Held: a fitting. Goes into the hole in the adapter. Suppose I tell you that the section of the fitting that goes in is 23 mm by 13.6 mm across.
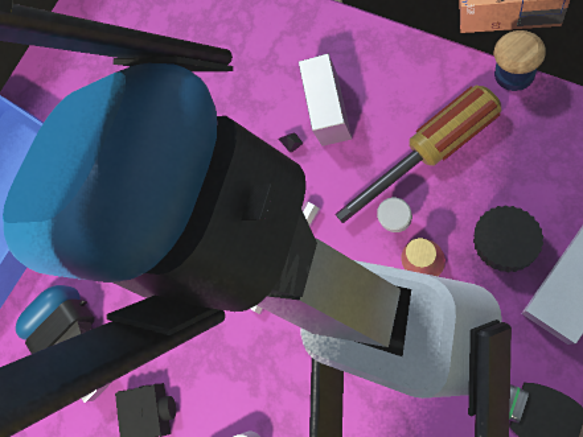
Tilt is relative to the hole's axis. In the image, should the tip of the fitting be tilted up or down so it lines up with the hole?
up
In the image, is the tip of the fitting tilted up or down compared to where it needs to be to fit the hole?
down
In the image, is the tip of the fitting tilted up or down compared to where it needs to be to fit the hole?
down
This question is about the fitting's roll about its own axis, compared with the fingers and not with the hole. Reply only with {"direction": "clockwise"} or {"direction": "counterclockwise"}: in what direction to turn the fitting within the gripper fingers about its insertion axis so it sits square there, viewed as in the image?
{"direction": "clockwise"}
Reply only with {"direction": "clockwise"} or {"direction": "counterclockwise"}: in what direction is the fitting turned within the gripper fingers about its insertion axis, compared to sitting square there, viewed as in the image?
{"direction": "counterclockwise"}
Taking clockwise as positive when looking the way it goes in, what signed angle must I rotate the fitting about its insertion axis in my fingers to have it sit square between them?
11°
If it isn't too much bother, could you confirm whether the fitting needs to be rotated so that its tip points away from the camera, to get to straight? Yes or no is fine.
Yes
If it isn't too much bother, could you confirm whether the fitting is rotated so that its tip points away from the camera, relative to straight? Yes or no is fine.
No
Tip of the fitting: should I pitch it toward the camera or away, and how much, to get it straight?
Away, 8°
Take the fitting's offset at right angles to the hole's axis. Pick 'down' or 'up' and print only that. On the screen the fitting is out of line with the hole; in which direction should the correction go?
up
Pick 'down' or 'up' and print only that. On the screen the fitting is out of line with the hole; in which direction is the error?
down
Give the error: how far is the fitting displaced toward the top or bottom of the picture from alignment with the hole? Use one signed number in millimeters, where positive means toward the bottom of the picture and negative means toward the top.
+0.9 mm
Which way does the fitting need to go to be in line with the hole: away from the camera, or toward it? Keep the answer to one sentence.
It needs to go away from the camera.
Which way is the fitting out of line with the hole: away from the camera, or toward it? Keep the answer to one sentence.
It is out of line toward the camera.
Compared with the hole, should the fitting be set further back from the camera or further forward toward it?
Further back
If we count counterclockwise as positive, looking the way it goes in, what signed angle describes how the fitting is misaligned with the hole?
6°
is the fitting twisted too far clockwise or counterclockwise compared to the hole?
counterclockwise
